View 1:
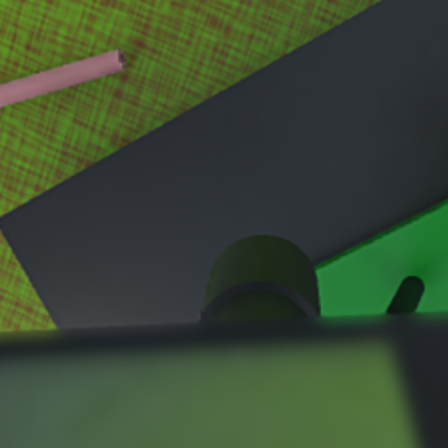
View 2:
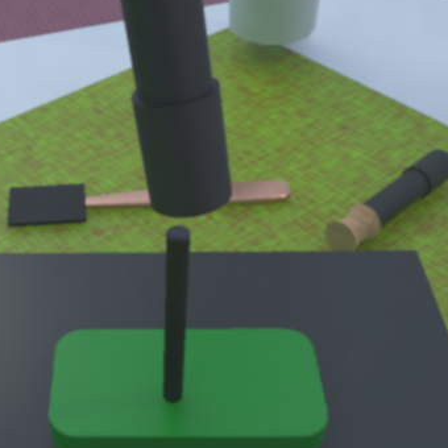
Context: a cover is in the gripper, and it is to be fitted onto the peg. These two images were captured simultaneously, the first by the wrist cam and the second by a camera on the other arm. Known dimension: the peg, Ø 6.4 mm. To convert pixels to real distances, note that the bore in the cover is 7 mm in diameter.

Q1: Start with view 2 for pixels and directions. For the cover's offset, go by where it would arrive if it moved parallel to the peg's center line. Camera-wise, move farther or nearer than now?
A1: Farther

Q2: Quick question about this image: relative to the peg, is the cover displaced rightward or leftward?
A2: It's displaced rightward.

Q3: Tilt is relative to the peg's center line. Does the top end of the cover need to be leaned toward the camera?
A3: Yes

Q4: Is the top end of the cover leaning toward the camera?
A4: No

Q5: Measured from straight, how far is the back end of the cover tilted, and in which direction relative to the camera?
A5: 10°, away from the camera

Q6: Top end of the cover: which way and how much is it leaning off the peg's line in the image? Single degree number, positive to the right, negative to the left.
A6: -10°

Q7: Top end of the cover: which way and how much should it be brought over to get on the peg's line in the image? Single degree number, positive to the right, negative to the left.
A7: 10°
